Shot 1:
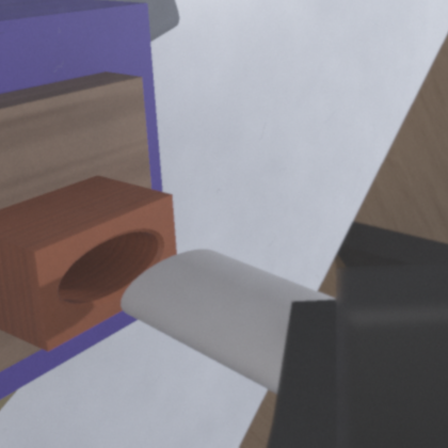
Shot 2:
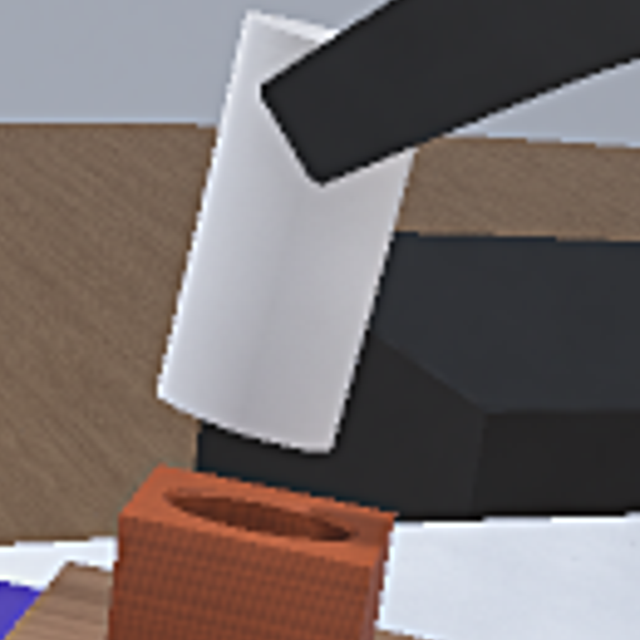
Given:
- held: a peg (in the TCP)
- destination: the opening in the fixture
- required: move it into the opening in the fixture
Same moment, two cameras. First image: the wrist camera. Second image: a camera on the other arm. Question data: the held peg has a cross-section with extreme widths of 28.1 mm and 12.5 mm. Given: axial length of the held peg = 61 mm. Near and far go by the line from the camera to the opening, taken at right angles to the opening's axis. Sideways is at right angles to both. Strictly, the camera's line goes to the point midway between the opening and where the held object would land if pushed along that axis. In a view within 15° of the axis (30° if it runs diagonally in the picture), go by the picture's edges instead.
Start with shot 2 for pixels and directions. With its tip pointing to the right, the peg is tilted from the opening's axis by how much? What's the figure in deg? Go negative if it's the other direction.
-8
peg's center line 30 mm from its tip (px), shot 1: (265, 323)
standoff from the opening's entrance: 14.1 mm
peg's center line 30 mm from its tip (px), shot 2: (291, 237)
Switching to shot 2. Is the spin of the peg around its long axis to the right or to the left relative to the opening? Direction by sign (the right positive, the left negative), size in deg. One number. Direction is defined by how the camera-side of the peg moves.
0
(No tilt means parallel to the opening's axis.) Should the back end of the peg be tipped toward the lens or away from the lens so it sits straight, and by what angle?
Away from the lens, 2°
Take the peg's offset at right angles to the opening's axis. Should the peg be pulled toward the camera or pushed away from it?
pulled
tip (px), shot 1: (174, 281)
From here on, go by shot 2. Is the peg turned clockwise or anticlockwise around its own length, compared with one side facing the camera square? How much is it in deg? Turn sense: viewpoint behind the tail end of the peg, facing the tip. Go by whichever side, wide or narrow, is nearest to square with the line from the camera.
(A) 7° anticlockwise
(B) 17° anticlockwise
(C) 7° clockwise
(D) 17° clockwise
C
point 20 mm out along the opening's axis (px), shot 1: (177, 288)
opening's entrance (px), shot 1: (114, 267)
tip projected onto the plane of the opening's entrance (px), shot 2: (233, 503)
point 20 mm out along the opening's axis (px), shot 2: (276, 392)
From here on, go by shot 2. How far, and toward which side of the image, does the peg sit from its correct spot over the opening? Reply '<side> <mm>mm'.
left 4.4mm
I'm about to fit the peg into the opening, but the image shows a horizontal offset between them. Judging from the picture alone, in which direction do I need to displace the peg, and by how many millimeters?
Right, 4.4 mm.
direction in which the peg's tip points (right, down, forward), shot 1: [-0.77, -0.15, 0.62]
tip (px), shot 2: (244, 418)
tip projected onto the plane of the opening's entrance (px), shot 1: (131, 266)
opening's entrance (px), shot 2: (260, 513)
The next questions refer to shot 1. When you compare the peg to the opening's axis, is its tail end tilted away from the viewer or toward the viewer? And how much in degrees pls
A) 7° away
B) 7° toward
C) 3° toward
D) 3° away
B
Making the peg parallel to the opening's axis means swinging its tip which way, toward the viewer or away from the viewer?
toward
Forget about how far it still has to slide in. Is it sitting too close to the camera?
No
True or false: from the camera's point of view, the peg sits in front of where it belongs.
False
